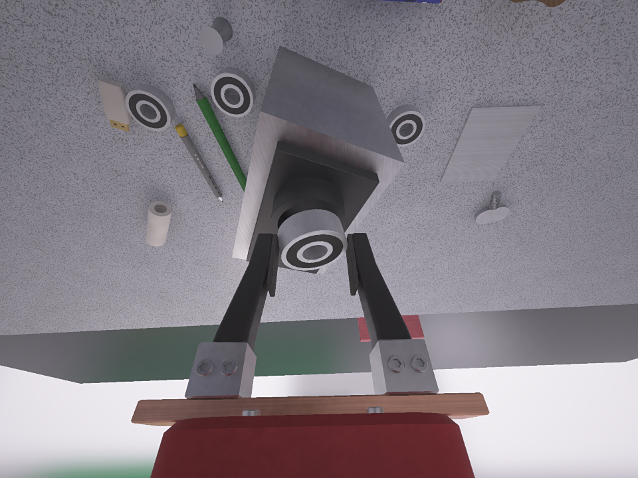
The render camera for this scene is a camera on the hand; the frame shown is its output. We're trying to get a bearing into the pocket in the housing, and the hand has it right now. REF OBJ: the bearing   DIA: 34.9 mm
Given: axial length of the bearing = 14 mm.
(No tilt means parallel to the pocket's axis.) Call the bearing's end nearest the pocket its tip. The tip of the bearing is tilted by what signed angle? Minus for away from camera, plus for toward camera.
+3°

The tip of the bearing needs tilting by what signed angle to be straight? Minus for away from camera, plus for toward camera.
-3°

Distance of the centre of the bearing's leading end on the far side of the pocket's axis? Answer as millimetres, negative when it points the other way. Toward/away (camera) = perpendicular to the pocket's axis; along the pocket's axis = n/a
-5.7

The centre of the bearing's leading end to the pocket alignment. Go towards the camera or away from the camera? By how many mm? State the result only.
5.7 mm away

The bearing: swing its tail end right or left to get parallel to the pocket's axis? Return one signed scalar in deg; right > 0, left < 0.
-11

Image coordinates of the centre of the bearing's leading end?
(309, 232)

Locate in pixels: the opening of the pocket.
(308, 227)

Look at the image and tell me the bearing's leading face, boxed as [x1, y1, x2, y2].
[277, 209, 340, 250]

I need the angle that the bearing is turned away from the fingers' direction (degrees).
12

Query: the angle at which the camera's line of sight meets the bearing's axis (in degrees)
52

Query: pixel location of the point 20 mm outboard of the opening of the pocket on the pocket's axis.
(308, 255)

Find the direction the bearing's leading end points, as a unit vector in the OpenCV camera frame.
[-0.22, -0.79, 0.58]

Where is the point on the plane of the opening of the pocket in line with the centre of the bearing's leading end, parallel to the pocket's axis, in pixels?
(309, 220)

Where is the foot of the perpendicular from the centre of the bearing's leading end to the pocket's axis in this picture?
(308, 238)

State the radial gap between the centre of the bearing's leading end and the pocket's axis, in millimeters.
5.8
